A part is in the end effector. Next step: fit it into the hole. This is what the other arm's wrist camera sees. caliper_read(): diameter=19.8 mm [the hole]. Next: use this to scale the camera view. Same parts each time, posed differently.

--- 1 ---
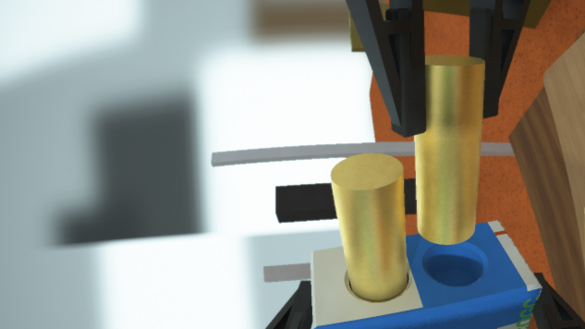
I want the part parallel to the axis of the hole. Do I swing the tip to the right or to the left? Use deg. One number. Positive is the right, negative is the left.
-1.5

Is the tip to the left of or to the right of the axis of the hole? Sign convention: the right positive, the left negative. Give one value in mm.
-4.0

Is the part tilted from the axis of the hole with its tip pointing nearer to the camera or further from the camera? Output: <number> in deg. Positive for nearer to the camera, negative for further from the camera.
3.0

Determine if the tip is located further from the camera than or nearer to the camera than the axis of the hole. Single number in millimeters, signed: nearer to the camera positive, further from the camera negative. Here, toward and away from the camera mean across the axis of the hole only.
-4.4

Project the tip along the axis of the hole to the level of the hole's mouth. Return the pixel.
[444, 252]

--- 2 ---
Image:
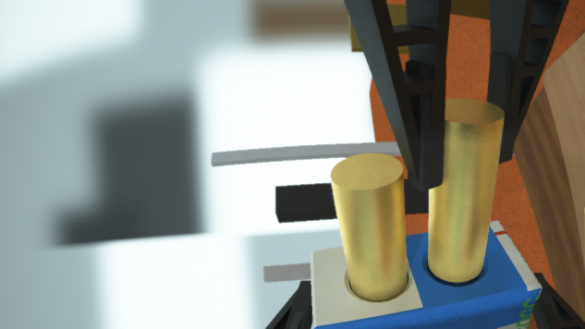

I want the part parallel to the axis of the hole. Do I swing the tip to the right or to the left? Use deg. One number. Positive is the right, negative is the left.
0.0

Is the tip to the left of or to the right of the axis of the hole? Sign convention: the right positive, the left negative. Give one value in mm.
0.0

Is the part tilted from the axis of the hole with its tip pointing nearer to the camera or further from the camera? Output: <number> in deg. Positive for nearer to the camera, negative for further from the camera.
0.0

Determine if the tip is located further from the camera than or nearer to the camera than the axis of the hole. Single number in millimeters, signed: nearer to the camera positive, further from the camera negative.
0.0

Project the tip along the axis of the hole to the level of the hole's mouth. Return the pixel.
[455, 261]
